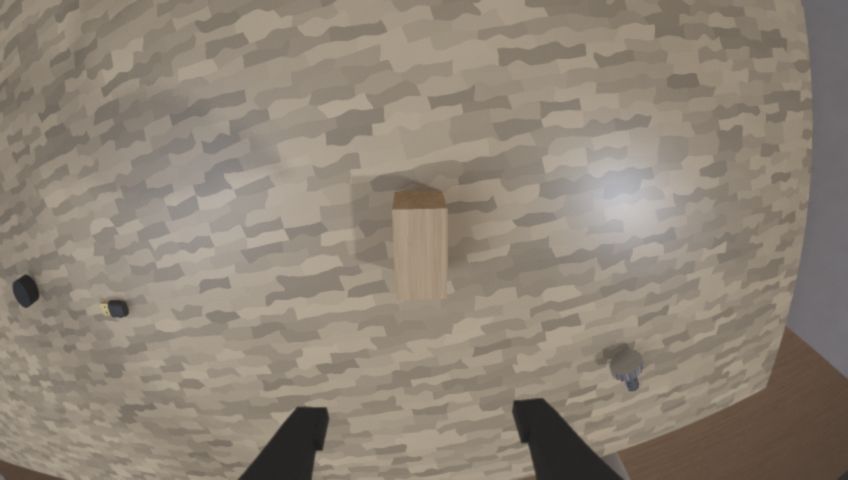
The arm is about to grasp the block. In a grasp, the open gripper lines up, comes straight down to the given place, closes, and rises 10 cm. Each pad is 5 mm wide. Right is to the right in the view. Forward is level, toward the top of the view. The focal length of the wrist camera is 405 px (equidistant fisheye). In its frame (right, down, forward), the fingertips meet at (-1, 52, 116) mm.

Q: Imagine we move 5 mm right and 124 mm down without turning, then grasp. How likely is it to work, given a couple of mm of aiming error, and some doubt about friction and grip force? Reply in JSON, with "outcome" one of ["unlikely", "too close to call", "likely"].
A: {"outcome": "likely"}
